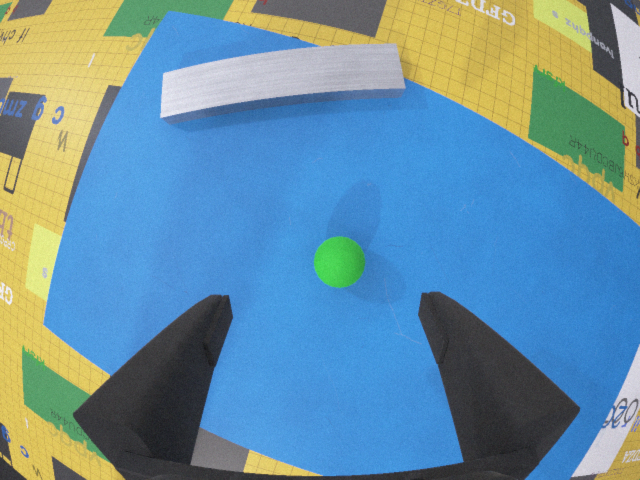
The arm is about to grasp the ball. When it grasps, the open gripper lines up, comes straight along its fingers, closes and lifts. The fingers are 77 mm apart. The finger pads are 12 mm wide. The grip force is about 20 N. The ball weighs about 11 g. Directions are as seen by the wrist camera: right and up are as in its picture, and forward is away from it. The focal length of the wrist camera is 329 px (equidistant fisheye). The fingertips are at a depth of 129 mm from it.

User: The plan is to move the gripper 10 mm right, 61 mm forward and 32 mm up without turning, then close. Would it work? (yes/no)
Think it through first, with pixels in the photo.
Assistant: Open fingertips: (275, 231) and (406, 229)
Their height above the table: 33 mm
Way in: clear.
Between the pads: nothing. They close 4 mm to the side of it.
Answer: no

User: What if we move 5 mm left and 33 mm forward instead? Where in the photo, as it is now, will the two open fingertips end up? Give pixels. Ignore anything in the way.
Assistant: (239, 293) and (391, 291)

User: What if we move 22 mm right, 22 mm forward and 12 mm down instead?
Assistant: (290, 323) and (447, 317)
